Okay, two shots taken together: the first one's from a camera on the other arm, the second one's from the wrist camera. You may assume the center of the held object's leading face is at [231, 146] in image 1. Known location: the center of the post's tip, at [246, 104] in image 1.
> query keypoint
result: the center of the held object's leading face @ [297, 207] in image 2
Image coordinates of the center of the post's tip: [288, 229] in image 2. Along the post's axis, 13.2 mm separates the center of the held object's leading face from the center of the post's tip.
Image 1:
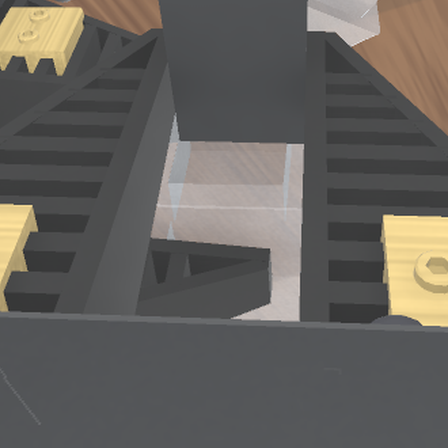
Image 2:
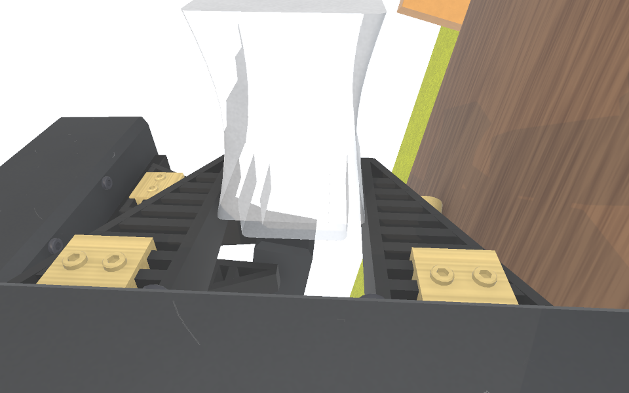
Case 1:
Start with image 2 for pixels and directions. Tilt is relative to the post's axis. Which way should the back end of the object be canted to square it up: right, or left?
It should be canted right.
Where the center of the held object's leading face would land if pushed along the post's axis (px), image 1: [227, 95]
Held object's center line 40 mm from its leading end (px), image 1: [245, 291]
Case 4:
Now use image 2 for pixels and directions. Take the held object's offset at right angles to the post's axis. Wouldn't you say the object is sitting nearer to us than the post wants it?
Yes
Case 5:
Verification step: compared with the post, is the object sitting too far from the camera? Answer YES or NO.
NO
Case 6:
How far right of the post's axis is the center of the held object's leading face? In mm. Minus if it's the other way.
1.9
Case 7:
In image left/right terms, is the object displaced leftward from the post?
No
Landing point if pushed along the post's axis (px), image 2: [292, 236]
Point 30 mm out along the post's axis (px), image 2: [300, 156]
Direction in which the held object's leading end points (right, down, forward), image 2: [0.00, 0.81, 0.59]
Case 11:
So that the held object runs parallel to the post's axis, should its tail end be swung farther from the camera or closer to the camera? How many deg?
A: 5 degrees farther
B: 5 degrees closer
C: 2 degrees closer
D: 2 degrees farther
C
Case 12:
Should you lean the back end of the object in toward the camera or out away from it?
toward
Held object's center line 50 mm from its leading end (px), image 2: [294, 45]
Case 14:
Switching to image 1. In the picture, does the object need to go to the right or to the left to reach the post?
It needs to go to the right.
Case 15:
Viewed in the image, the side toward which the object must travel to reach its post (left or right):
Right
